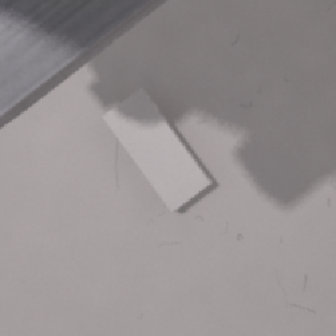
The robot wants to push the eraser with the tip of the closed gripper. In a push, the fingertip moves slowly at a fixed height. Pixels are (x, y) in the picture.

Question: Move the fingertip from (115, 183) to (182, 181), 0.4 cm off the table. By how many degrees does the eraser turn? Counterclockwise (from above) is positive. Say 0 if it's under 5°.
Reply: 29
